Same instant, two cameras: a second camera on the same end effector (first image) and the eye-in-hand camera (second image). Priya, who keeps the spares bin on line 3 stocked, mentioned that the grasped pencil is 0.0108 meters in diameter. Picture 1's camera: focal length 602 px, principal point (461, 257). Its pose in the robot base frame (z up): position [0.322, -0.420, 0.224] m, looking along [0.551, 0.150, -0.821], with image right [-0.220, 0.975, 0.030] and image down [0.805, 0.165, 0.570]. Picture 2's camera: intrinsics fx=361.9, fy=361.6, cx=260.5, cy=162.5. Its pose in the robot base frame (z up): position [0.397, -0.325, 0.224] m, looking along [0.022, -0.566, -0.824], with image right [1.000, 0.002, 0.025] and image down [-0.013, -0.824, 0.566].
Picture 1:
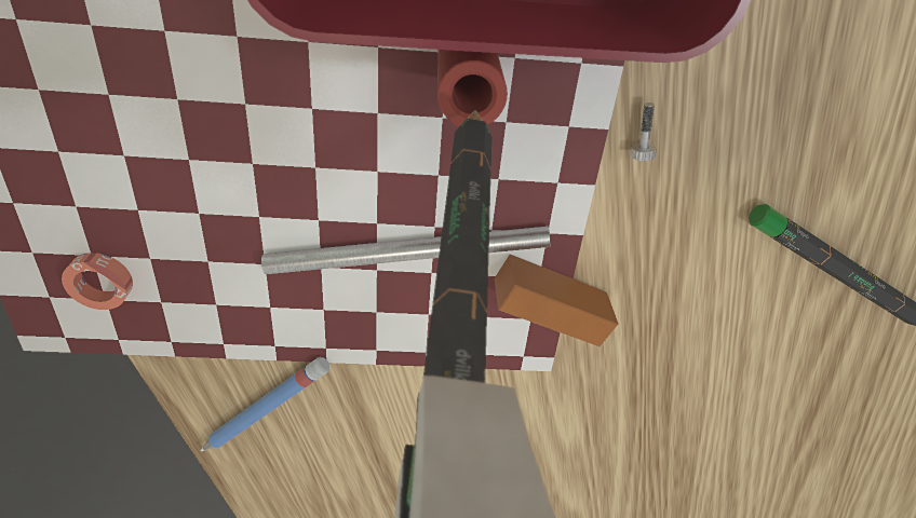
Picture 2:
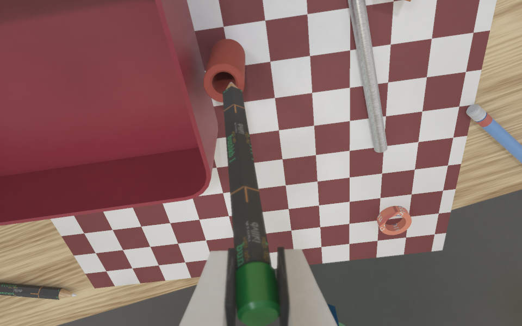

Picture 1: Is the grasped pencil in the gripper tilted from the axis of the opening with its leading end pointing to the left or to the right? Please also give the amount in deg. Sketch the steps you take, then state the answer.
Leading end at (475, 112)
50 mm back along its center line: (467, 204)
If it were straight, that would be at (485, 190)
The difference has a component of 19.2 px to the left
At about 4.19 px/mm, that's 19.2 / 4.19 = 4.6 mm
Its back end leans asin(4.6 / 50) = 5° that way, so its leading end points to the right
So: 5° right
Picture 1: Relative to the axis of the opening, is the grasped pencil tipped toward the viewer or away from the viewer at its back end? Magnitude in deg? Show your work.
Leading end at (475, 112)
50 mm back along its center line: (467, 204)
If it were straight, that would be at (485, 190)
The difference has a component of 12.0 px away from the viewer
At about 3.67 px/mm, that's 12.0 / 3.67 = 3.3 mm
Its back end leans asin(3.3 / 50) = 4° that way, so its leading end points toward the viewer
So: 4° away
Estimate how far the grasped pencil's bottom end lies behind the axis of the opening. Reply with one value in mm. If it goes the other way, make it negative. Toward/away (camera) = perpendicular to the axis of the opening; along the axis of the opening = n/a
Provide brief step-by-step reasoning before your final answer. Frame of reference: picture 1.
Picture 1: leading end at (475, 112), opening at (472, 95)
Picture 2: leading end at (231, 82), opening at (223, 84)
Let g be the gap along the axis, d the offset away from picture 1's camera, and s the offset to the right in picture 1
s ≈ 0.1 mm
In picture 1 it looks 4.9 mm out along the axis: 0.34 g + 0.94 d = 4.9
In picture 2 it looks -1.2 mm out along the axis: 0.38 g - 0.49 d - 0.78 s = -1.2
Solving: g = 2.6 mm, d = 4.3 mm
So: 4.3
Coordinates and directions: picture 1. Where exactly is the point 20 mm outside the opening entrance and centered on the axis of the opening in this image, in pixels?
(475, 121)
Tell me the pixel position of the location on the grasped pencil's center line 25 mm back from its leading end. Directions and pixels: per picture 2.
(234, 106)
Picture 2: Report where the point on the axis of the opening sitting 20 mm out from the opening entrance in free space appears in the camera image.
(221, 100)
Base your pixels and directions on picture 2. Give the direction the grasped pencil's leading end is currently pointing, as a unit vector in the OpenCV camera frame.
[-0.12, -0.61, 0.78]
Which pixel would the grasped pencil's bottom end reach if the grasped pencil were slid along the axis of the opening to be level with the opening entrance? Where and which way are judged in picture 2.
(231, 81)
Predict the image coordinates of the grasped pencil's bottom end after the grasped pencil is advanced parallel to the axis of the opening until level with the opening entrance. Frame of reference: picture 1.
(474, 109)
